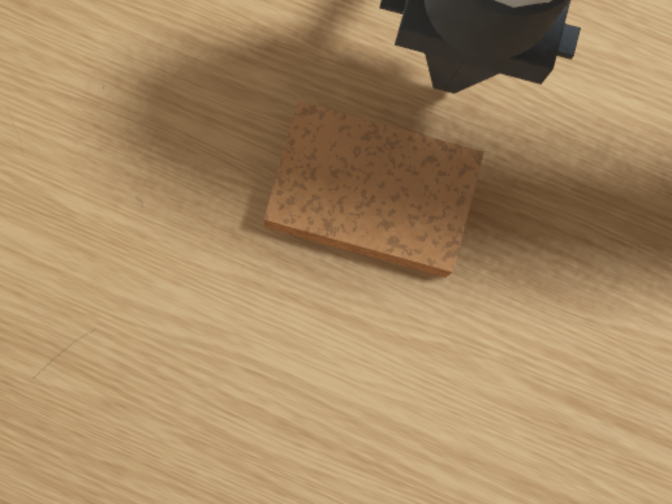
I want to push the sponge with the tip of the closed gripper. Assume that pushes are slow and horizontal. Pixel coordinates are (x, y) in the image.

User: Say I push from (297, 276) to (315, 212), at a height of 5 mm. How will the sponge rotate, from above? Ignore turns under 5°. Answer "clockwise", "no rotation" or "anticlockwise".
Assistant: clockwise
